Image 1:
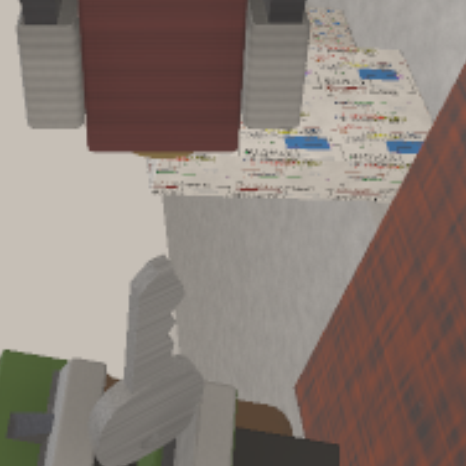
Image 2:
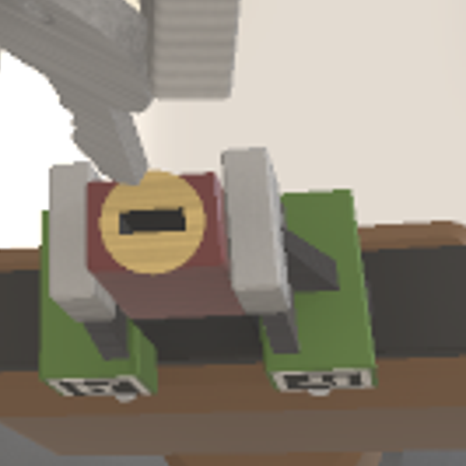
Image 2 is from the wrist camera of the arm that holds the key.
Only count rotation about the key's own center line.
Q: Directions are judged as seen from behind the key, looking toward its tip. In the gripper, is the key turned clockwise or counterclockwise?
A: Clockwise

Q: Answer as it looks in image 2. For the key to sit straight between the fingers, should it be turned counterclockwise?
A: Yes

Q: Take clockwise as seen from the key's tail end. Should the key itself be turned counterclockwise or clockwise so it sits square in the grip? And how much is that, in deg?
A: Counterclockwise, 32°
